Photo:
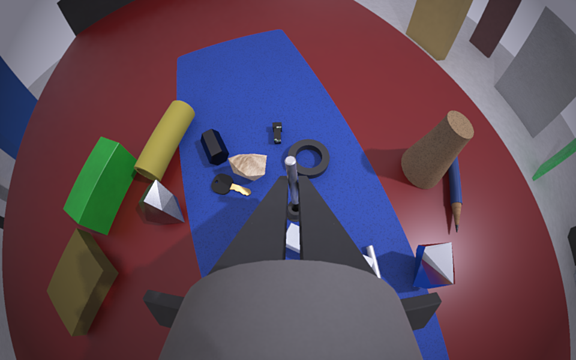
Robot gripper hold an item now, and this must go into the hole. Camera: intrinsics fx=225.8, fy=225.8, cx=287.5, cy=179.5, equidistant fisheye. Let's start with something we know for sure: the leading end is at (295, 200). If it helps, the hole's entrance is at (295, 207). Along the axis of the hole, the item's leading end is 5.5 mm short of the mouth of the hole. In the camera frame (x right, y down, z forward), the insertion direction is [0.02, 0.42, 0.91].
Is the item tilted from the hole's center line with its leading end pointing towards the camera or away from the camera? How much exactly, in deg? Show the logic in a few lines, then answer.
If it were straight, the item would be seen about 19° from end-on
It's seen about 26° from end-on
Its top leans 26 - 19 = 7° away from the camera, so its leading end points towards the camera
Answer: 7 deg towards

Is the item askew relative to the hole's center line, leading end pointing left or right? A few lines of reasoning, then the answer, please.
Leading end at (295, 200)
50 mm back along its center line: (291, 172)
If it were straight, that would be at (296, 178)
The difference has a component of 5.0 px left
At about 1.35 px/mm, that's 5.0 / 1.35 = 3.7 mm
Its top leans asin(3.7 / 50) = 4° that way, so its leading end points right
Answer: right

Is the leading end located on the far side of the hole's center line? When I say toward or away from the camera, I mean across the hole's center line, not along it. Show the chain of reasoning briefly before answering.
Leading end at (295, 200), hole at (295, 207)
Gap along the axis ≈ 5.5 mm
Pushed straight in, it lands at (295, 202)
Its miss has a component of 4.5 px away from the camera
Scale that way ≈ 0.99 px/mm
Offset = 4.5 / 0.99 = 4.5 mm
Answer: yes
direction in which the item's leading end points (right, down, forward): [0.09, 0.51, 0.86]
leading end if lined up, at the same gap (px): (295, 205)
